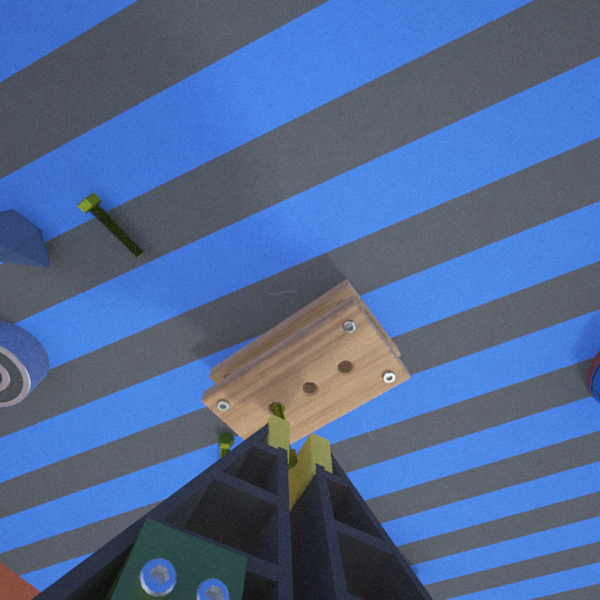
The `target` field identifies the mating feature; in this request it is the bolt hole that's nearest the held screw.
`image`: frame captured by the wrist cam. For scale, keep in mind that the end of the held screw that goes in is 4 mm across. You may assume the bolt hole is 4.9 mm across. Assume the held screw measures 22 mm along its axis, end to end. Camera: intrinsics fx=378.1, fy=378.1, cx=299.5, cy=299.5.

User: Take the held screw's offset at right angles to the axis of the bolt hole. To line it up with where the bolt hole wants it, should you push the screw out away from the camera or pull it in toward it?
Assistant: Push out
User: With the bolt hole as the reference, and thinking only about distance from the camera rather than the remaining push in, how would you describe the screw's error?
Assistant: Closer to the camera than the target
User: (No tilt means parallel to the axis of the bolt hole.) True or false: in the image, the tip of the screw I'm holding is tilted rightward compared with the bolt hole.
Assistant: False
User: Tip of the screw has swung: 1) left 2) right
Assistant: 1
